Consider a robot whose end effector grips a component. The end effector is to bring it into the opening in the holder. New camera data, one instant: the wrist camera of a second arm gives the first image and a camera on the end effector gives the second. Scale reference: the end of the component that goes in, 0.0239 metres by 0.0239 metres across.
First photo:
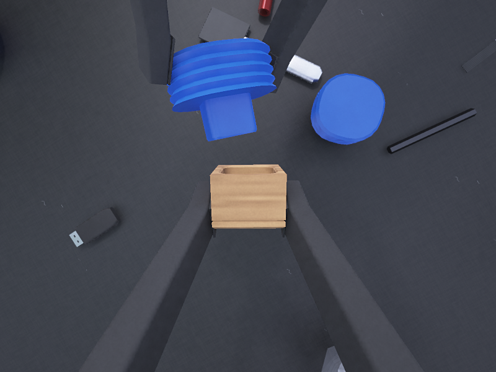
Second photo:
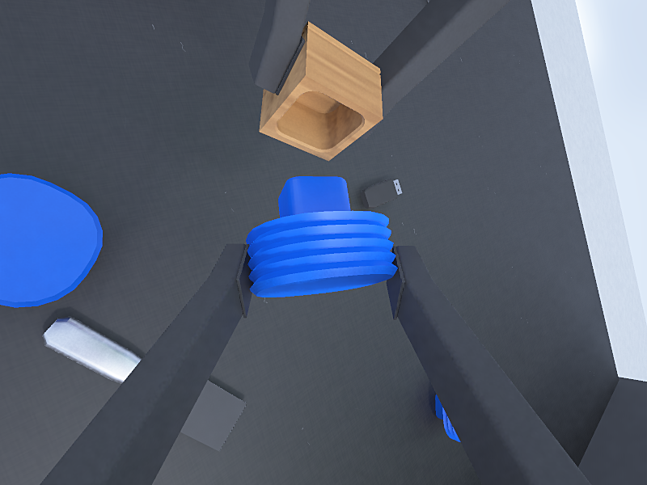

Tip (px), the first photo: (231, 136)
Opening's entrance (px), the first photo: (248, 169)
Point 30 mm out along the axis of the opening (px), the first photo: (247, 103)
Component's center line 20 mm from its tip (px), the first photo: (223, 98)
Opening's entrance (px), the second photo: (319, 125)
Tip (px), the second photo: (310, 189)
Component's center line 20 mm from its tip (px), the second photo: (317, 237)
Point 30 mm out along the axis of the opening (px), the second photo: (316, 200)
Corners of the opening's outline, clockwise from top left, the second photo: (308, 87), (368, 120), (326, 154), (271, 130)
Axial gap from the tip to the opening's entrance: 15 mm
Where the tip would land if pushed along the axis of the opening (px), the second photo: (311, 157)
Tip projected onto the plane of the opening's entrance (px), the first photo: (232, 164)

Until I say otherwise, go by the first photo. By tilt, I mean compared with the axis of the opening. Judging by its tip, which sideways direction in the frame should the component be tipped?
Left

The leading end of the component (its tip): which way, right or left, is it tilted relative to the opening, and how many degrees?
Right, 11°

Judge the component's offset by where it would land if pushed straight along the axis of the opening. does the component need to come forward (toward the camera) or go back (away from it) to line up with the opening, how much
forward, 18 mm

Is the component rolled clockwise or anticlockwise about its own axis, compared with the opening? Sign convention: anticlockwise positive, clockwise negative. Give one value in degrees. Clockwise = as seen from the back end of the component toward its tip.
+18

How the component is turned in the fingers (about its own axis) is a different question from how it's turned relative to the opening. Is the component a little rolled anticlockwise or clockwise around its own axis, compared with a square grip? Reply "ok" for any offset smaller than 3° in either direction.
Clockwise

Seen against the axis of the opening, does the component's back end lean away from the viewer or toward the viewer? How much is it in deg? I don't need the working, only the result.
1° away

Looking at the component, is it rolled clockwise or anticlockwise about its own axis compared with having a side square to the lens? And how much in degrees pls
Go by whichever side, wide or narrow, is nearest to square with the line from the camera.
14° anticlockwise

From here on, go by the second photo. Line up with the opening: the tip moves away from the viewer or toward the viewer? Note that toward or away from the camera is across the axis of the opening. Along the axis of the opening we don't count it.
Toward

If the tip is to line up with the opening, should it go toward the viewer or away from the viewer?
Toward
